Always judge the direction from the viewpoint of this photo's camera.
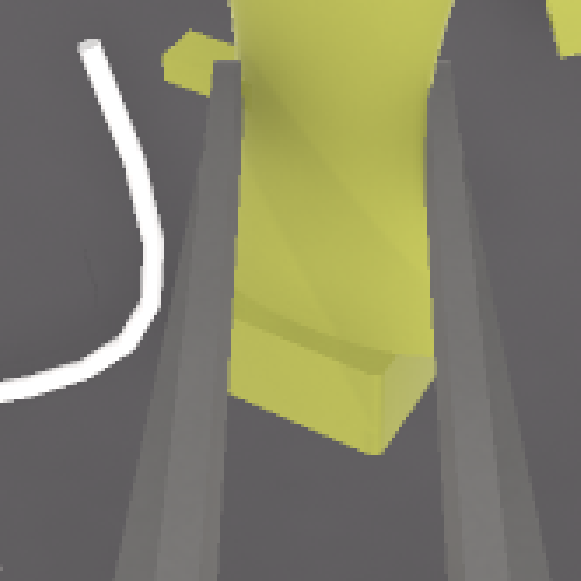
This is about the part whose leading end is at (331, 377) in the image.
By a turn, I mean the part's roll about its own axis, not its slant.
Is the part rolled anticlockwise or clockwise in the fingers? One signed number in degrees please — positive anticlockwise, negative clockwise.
-29
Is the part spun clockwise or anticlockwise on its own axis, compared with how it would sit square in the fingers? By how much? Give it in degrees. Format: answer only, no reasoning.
Clockwise, 29 deg
